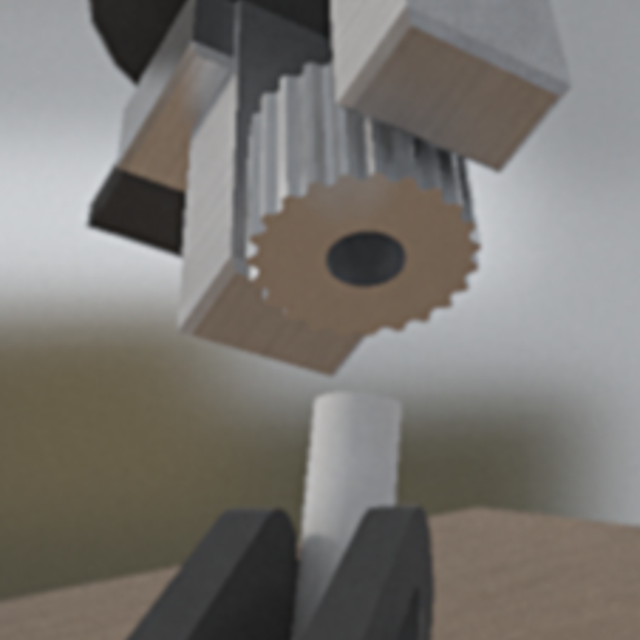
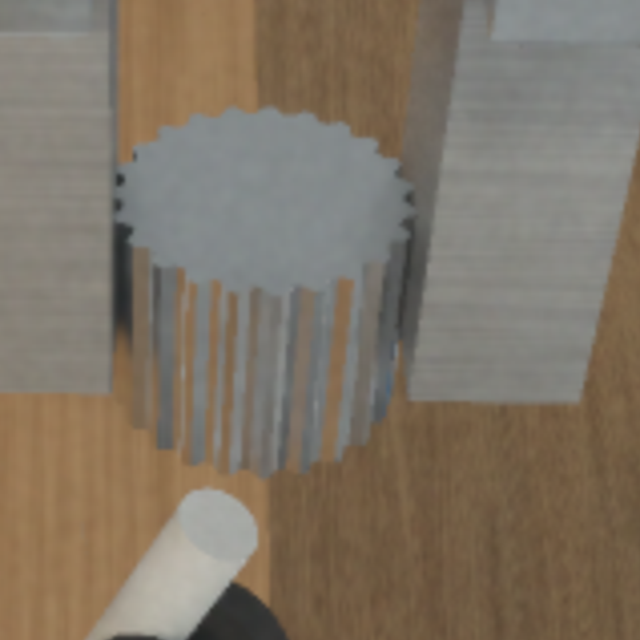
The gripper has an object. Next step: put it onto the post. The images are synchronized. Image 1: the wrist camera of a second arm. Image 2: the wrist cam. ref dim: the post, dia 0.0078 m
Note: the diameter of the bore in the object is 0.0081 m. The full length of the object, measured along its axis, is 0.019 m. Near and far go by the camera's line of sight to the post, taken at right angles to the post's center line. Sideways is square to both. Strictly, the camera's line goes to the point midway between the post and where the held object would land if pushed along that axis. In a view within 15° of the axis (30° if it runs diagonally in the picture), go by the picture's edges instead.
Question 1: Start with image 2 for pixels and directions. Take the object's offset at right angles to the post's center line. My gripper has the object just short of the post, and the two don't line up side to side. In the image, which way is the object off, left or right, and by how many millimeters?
Left, 5.1 mm

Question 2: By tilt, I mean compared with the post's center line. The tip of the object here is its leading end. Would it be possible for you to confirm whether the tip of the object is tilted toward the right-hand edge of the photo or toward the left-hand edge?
It is tilted toward the right-hand edge.

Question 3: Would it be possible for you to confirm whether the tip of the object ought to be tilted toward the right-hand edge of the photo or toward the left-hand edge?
It ought to be tilted toward the left-hand edge.
